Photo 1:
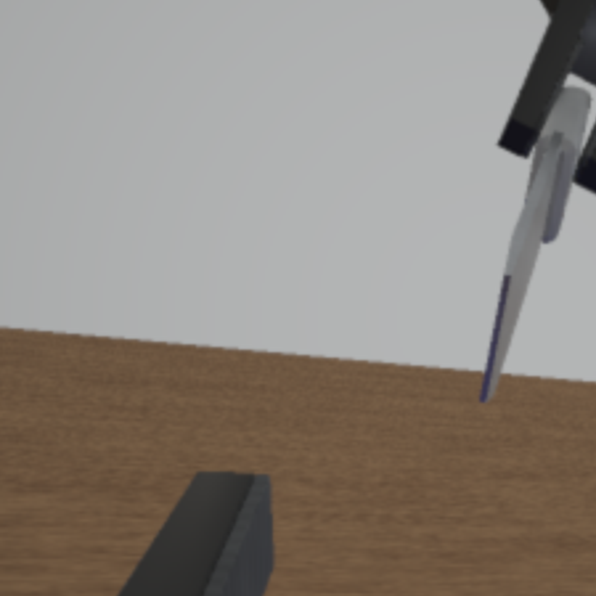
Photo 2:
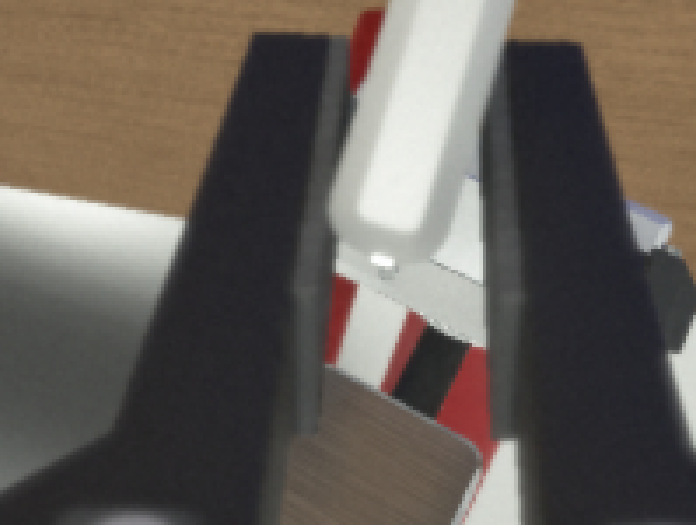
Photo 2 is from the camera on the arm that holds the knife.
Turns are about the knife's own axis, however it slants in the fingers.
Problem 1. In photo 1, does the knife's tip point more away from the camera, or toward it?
toward
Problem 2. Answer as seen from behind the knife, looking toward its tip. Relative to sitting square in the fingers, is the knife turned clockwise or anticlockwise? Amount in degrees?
15 degrees clockwise
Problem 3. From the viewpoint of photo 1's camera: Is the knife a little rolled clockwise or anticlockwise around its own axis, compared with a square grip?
anticlockwise
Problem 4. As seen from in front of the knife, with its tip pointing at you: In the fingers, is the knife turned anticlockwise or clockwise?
anticlockwise
